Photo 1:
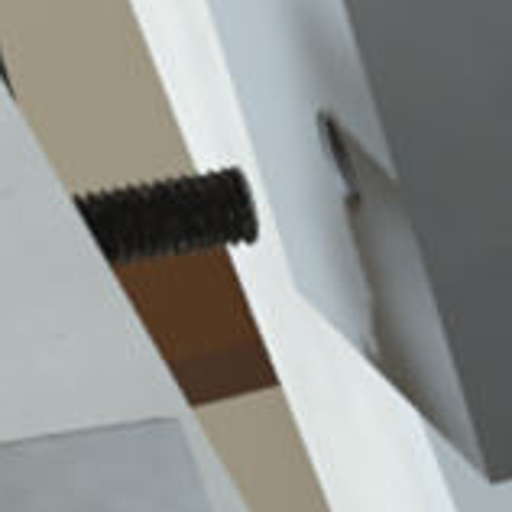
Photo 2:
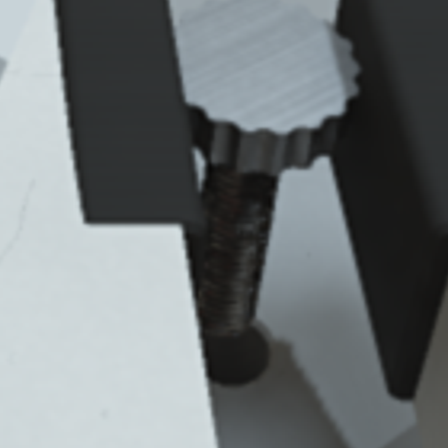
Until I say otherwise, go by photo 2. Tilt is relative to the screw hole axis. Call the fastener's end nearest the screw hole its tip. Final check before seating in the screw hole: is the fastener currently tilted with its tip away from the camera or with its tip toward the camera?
It is tilted with its tip 3° toward the camera.
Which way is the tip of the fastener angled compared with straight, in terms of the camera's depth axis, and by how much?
Toward the camera, 3°
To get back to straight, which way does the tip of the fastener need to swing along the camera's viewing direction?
Away from the camera
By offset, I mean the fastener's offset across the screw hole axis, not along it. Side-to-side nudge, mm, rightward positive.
0.9 mm
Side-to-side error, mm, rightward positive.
-0.9 mm
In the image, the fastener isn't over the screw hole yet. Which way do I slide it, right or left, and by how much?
Right, 0.9 mm
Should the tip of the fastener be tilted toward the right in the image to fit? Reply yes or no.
yes
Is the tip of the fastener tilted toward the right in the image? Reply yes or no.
no
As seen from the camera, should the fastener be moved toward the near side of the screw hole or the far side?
far
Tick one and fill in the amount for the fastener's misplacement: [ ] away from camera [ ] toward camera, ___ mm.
Toward camera, 0.7 mm
